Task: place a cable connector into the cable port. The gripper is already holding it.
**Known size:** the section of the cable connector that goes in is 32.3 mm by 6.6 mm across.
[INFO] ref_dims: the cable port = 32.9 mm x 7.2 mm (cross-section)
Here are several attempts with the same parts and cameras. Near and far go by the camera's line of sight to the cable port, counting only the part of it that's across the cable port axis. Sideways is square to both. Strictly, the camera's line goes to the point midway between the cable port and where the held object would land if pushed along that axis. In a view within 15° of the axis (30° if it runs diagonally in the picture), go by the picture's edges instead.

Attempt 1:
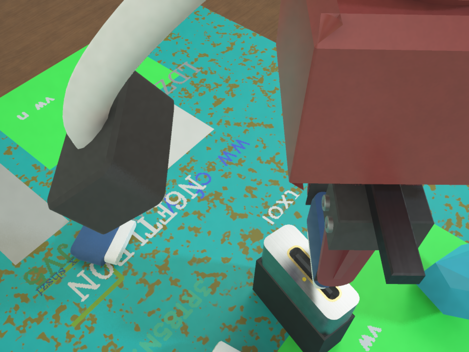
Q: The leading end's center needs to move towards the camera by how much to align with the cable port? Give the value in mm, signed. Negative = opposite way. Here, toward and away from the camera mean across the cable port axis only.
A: +2.3

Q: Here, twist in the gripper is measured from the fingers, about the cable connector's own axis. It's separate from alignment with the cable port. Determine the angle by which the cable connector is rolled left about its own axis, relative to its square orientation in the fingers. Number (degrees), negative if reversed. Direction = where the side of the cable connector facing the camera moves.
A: 0

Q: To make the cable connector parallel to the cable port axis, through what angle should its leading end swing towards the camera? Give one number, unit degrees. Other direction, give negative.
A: 0

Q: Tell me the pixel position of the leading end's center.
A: (316, 258)

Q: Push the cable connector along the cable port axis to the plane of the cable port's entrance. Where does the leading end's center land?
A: (313, 268)

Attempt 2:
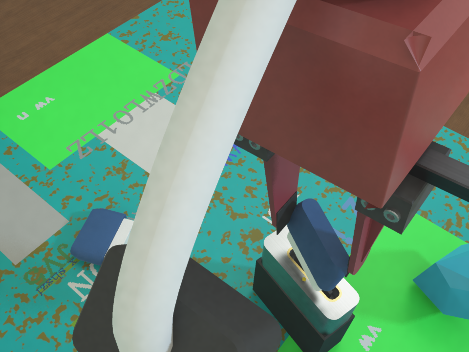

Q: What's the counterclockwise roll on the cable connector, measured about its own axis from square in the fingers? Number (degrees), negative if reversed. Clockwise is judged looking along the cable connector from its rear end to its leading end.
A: -27

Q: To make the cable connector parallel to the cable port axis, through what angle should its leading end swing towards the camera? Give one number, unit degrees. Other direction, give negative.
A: 0

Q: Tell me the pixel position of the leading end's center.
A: (305, 260)

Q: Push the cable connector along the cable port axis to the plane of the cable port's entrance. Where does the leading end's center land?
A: (303, 268)

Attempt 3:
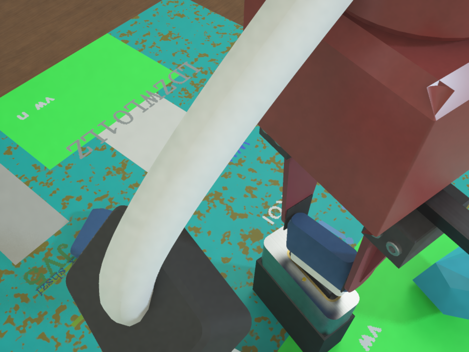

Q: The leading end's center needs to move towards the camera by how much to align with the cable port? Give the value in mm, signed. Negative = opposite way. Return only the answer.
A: -1.1

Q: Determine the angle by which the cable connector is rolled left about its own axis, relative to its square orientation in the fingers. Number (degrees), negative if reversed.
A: -7

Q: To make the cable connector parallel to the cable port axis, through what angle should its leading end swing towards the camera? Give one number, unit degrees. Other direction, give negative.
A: -3

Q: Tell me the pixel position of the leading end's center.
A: (317, 273)

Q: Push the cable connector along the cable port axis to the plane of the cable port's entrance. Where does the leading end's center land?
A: (316, 275)

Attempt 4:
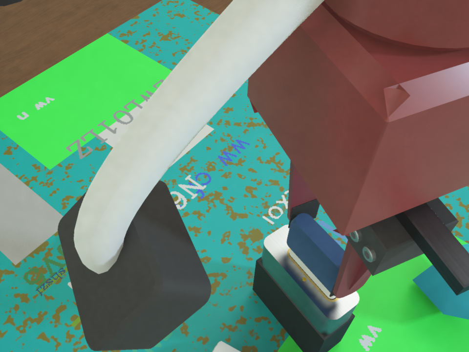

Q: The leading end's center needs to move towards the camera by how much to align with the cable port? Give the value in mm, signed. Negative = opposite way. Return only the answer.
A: -0.1

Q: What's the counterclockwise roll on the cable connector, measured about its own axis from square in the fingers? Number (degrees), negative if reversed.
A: +12

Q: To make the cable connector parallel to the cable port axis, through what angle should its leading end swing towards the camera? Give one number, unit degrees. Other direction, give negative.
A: 0

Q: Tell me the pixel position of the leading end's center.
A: (313, 272)

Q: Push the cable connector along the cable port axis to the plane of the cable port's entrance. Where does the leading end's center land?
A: (313, 272)

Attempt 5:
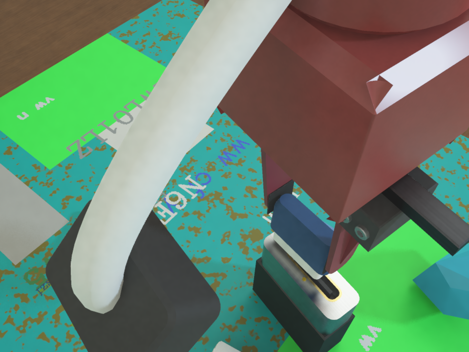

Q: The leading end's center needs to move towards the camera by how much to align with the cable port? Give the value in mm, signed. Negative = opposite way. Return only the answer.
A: +4.7

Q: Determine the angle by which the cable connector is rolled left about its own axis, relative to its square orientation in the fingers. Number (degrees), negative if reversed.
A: -2

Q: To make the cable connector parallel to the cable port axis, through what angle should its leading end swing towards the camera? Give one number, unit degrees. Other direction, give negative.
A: -5

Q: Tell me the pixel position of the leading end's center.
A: (297, 255)

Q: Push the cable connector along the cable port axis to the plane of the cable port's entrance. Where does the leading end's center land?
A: (296, 258)
